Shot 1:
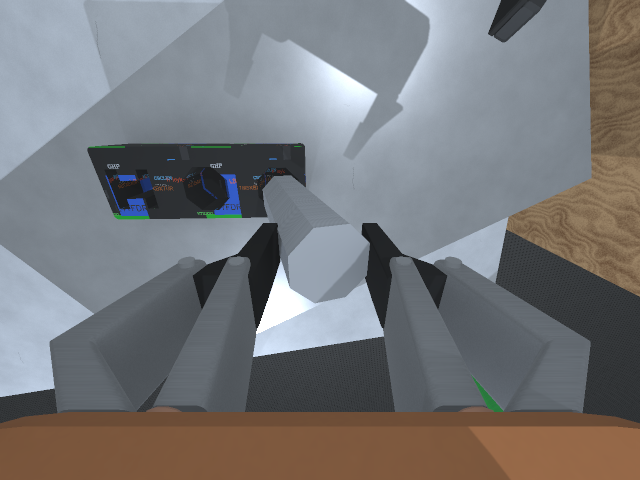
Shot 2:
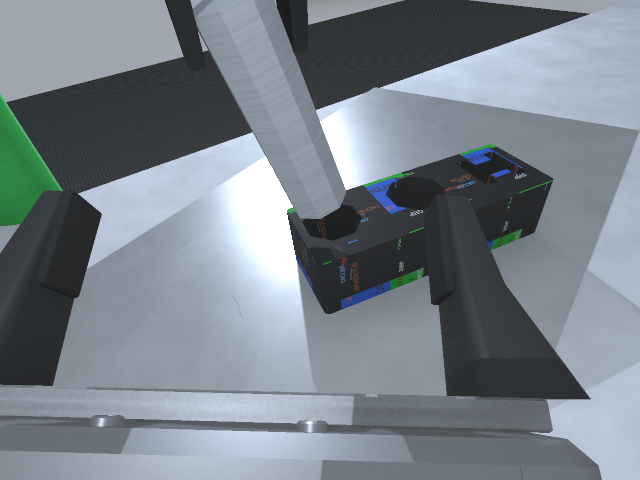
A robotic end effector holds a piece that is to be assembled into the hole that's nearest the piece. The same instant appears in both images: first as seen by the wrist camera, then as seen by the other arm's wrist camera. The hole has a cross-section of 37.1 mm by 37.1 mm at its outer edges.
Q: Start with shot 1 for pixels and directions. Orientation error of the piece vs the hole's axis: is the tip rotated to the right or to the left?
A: Left

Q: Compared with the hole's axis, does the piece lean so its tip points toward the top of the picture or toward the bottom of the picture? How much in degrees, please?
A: Down, 1.1°
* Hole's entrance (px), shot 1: (278, 188)
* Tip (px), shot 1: (283, 196)
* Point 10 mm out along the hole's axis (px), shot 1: (277, 191)
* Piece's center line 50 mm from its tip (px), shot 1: (295, 213)
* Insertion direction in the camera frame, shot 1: [-0.04, -0.43, 0.90]
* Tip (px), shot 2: (319, 199)
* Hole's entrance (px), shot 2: (332, 220)
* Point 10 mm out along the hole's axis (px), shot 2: (331, 208)
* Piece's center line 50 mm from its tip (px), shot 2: (289, 134)
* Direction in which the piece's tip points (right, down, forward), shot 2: [0.32, 0.63, 0.70]
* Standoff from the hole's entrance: 18.5 mm
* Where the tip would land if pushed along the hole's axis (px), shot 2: (321, 221)
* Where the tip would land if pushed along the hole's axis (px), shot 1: (285, 191)
